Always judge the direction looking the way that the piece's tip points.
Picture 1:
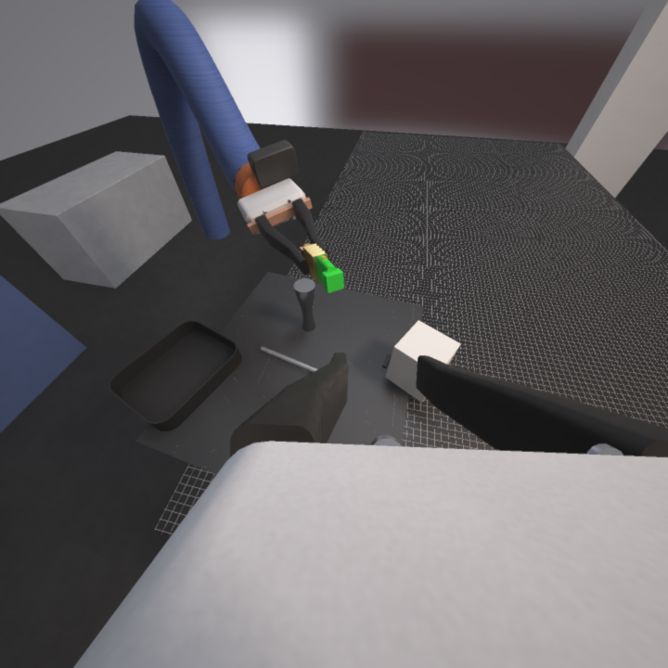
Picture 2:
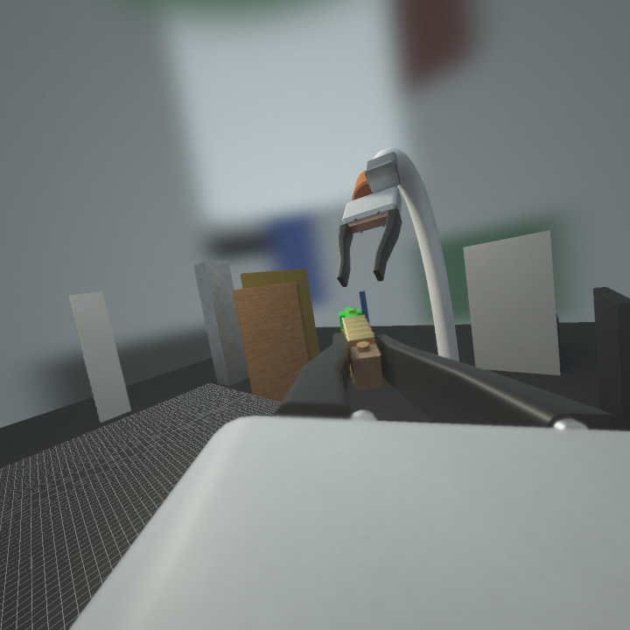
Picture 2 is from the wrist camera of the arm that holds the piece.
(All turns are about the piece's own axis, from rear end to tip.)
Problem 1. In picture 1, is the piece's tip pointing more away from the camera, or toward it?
Toward
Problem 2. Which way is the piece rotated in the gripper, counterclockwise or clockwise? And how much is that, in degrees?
Counterclockwise, 11.3°
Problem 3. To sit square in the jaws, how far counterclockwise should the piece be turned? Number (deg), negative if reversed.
-11.3
